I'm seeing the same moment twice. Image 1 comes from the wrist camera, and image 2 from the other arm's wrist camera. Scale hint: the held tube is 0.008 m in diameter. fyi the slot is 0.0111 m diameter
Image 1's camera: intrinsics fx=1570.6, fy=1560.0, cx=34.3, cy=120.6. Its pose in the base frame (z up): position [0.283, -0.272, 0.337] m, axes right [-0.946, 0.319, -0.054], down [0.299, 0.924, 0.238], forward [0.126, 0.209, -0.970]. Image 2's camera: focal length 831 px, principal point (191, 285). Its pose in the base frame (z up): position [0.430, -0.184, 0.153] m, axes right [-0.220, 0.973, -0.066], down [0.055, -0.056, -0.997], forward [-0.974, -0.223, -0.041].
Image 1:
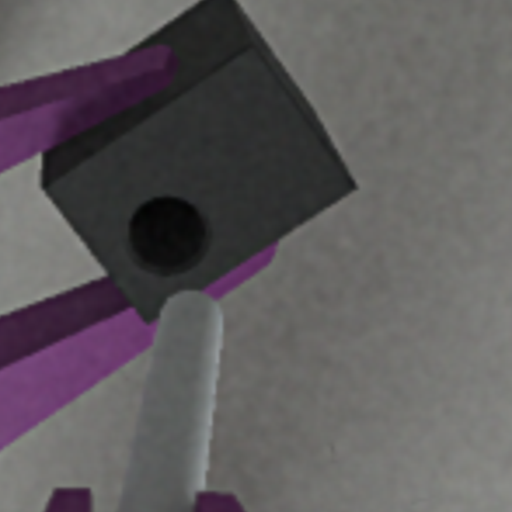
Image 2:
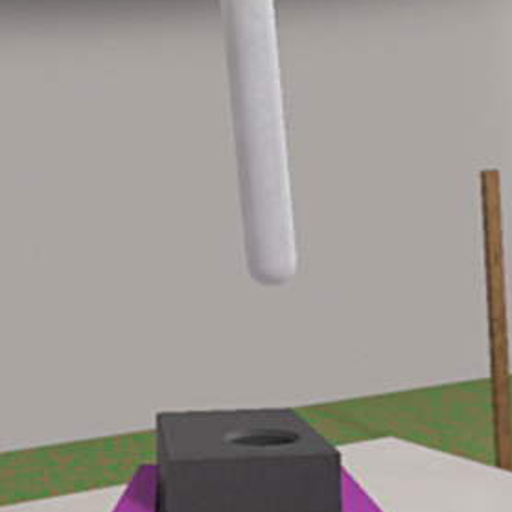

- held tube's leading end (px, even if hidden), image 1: (192, 310)
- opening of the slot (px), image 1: (166, 234)
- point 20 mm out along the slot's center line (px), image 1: (175, 286)
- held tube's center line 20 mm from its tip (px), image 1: (182, 373)
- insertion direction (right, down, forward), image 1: [0.02, -0.27, 0.96]
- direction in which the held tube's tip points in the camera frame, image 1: [0.16, -0.25, 0.96]
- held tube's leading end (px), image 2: (273, 285)
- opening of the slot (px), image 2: (262, 437)
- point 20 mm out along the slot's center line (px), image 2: (259, 314)
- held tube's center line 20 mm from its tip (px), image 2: (261, 162)
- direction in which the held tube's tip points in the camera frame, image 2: [0.11, 0.98, 0.14]
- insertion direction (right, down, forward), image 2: [0.02, 1.00, 0.03]
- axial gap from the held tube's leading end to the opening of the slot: 24.6 mm
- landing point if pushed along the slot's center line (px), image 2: (276, 435)
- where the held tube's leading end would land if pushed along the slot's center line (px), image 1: (180, 244)
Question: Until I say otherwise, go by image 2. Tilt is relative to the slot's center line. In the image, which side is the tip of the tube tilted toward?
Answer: Right
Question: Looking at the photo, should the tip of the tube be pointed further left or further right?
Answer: It should be pointed further left.
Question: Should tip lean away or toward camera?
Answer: toward
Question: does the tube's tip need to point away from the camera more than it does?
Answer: no
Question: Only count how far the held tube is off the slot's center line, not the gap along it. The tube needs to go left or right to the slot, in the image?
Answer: Left
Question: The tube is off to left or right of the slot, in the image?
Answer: Right
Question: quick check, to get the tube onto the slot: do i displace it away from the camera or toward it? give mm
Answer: toward the camera, 1.1 mm
